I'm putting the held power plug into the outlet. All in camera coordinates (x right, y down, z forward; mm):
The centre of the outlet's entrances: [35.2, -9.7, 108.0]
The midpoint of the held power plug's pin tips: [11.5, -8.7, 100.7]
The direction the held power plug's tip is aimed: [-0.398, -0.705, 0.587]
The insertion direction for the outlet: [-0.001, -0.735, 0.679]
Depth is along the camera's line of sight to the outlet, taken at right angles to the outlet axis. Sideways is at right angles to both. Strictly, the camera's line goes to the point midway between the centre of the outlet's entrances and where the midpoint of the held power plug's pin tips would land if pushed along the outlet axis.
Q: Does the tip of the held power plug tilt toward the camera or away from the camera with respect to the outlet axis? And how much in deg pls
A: Toward, 10°

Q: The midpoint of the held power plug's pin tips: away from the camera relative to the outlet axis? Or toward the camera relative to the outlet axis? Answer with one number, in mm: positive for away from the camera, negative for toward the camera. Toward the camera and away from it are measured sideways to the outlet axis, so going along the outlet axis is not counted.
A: -11.9

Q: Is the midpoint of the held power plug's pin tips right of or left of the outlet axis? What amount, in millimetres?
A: Left, 21.0 mm

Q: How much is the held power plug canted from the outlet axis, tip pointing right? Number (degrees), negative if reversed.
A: -21
